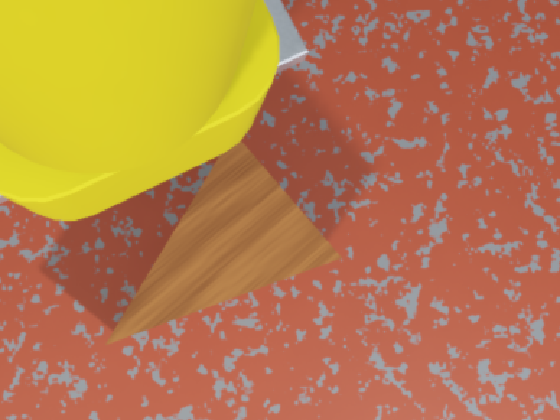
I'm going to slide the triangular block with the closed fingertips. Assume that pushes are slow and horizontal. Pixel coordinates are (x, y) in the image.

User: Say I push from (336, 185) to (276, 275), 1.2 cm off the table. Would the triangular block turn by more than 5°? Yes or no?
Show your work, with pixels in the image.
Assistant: In the image, it goes mostly down.
The center of mass is at (222, 247).
The push's line passes right of the center of mass.
Pushing down, right of the center of mass, turns it clockwise.
Answer: Yes
